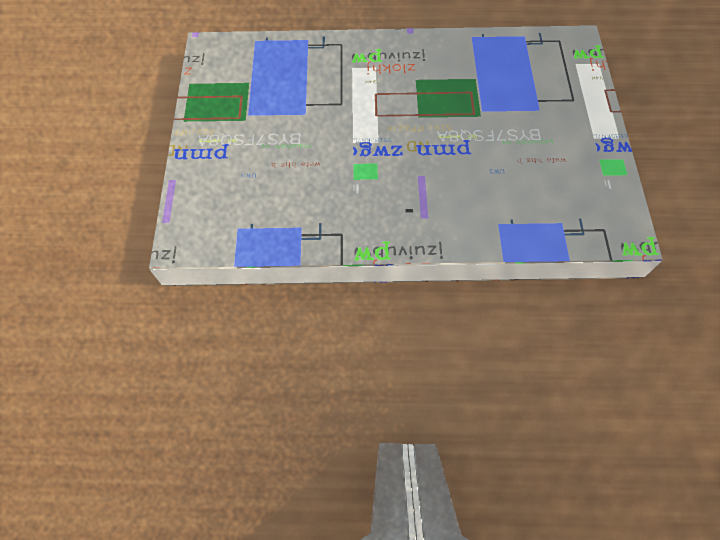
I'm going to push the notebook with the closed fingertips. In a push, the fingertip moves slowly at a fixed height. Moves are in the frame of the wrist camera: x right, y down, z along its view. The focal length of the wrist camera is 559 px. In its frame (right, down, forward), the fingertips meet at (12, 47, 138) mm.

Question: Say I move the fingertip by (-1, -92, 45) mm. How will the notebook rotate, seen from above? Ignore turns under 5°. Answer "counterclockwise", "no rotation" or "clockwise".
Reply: no rotation
